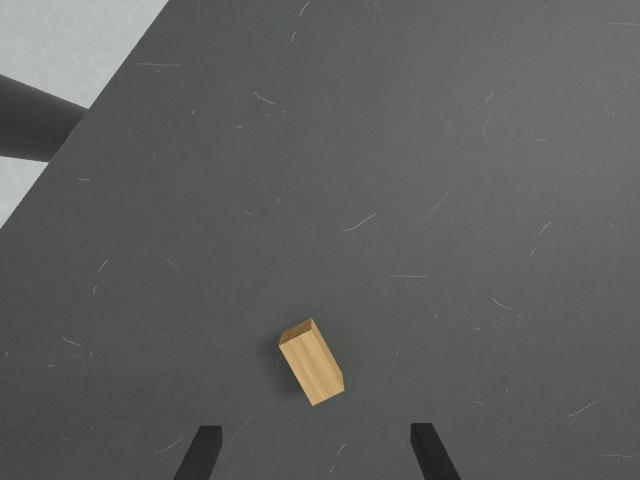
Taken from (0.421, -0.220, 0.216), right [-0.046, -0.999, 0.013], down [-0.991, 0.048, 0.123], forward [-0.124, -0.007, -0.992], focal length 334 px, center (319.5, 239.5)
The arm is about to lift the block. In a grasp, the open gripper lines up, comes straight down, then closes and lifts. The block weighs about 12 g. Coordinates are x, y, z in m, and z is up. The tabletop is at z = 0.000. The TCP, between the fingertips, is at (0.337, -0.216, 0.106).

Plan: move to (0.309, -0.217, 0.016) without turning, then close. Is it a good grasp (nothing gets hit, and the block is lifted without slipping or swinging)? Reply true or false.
true

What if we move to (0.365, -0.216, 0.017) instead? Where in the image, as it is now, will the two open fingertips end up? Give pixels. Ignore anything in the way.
(259, 290) and (368, 289)

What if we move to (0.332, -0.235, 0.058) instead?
(288, 375) and (420, 374)

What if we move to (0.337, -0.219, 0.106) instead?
(231, 434) and (418, 432)

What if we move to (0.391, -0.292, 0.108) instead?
(437, 277) and (636, 276)

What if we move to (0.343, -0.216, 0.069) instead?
(243, 367) and (387, 366)

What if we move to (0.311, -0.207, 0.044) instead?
(241, 401) and (363, 400)

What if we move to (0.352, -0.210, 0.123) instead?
(182, 429) and (403, 426)
